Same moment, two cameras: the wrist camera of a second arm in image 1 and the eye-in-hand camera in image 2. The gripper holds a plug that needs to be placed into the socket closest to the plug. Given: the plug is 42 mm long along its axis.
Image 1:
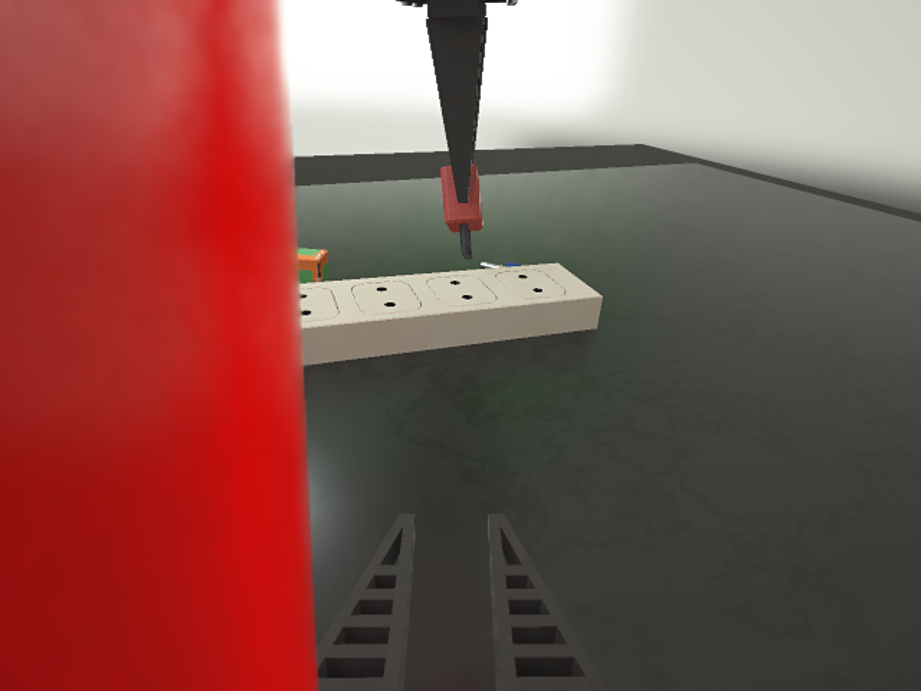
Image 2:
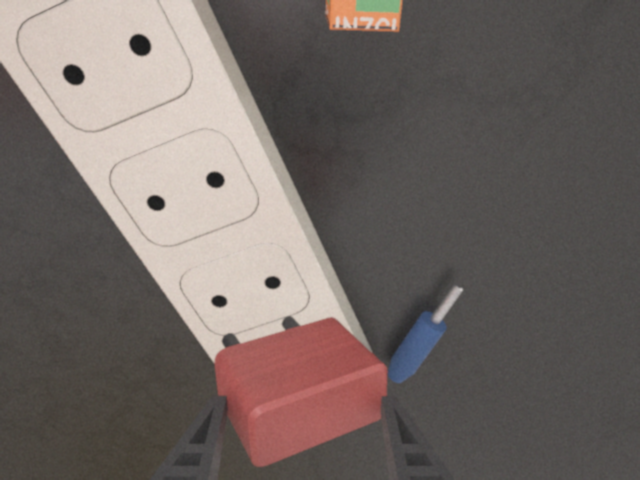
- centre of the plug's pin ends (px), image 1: [467, 257]
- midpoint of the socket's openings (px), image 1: [461, 289]
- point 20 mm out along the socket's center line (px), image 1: [462, 252]
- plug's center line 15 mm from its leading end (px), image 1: [464, 228]
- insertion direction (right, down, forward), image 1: [-0.05, 0.87, 0.48]
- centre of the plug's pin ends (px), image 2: [258, 329]
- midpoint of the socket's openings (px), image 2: [245, 292]
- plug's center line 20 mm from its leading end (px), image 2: [285, 365]
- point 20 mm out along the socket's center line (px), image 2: [240, 334]
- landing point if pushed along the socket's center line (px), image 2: [261, 297]
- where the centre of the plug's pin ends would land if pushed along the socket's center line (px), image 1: [465, 286]

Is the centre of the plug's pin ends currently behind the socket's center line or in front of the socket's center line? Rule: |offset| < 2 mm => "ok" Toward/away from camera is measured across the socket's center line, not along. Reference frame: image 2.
ok

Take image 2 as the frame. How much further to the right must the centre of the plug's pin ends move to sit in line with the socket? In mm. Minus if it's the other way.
-5.1

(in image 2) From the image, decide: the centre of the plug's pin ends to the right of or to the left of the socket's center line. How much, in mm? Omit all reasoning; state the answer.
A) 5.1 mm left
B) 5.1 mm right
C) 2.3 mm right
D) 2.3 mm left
B

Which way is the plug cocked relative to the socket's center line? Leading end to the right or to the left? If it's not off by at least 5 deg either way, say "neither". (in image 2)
left

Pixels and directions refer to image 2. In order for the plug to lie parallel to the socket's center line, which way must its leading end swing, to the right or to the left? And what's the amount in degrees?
23 deg right

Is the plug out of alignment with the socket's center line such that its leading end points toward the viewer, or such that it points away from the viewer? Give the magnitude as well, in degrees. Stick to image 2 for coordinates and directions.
13 deg away

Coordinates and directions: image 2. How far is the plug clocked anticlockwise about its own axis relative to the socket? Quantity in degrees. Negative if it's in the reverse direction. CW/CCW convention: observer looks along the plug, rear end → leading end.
-23

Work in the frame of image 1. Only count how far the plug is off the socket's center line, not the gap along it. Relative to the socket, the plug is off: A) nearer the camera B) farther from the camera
B

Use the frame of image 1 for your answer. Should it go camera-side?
Yes.
